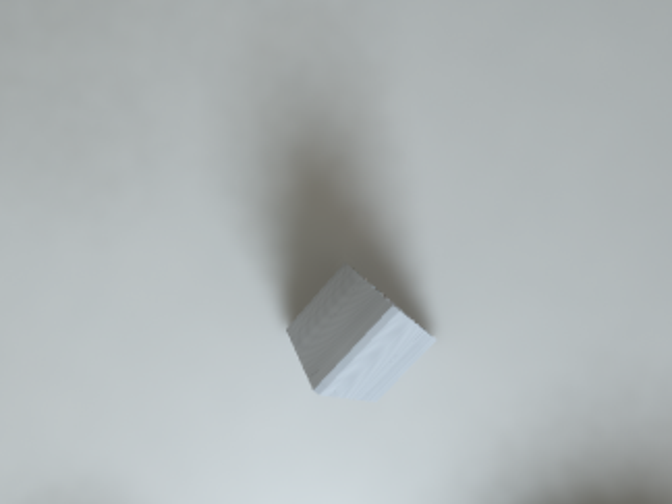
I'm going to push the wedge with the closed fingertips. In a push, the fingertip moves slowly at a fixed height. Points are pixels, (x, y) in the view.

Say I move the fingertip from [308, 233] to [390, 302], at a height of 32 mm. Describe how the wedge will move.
It slides, and turns clockwise by about 35° (seen from above).
